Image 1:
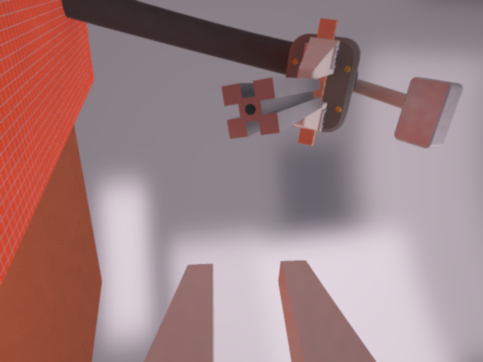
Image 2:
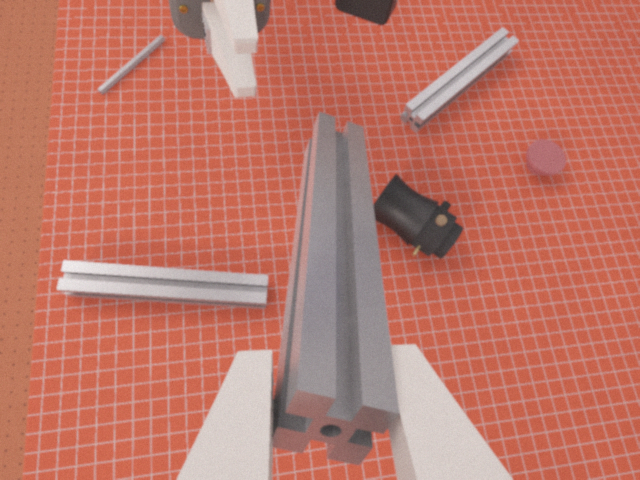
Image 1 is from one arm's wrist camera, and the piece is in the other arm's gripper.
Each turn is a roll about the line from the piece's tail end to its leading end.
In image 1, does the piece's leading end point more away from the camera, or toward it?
Toward
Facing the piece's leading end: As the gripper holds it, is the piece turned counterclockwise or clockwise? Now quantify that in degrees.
17.8° counterclockwise
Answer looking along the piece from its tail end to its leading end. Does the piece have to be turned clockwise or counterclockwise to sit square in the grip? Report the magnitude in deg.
17.8° counterclockwise
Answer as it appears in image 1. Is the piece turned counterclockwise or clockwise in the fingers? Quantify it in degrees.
17.8° counterclockwise
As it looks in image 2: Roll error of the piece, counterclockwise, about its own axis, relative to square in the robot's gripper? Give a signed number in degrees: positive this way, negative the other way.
-17.8
